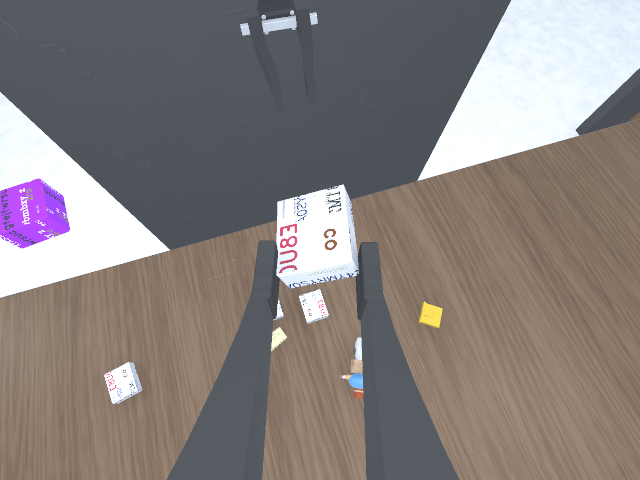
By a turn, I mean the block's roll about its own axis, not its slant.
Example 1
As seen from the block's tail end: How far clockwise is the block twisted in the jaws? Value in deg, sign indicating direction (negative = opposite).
-20
